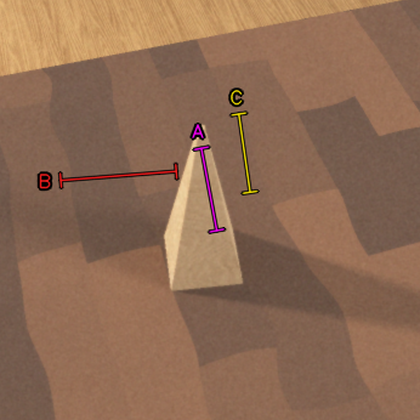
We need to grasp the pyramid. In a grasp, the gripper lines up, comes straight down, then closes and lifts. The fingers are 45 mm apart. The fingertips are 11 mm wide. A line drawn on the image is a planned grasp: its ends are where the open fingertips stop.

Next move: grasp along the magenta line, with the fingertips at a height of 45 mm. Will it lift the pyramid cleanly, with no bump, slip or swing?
Yes.
